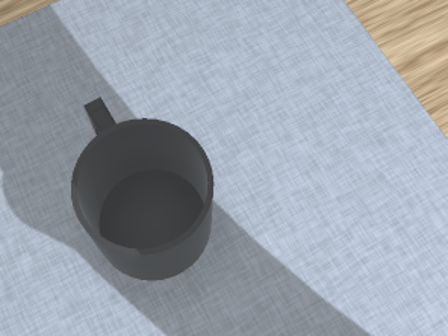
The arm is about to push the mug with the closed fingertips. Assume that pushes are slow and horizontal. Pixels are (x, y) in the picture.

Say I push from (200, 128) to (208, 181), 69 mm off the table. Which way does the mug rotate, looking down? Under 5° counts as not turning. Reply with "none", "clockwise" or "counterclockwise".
clockwise
